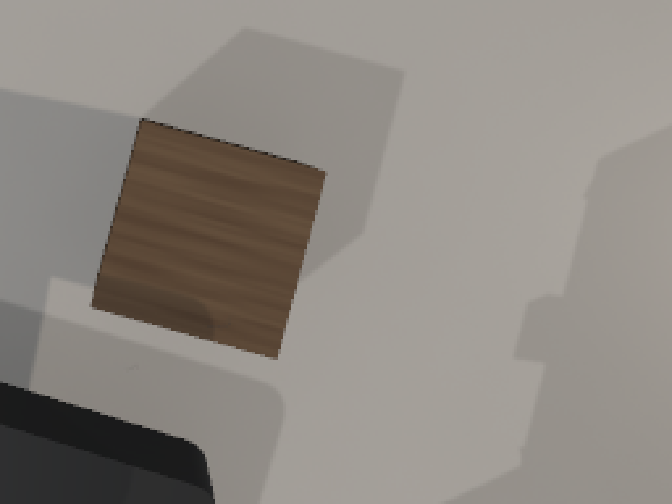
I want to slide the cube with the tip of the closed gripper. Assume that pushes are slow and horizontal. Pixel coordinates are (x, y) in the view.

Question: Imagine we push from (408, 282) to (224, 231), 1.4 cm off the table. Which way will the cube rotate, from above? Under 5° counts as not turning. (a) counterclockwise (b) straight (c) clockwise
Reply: b
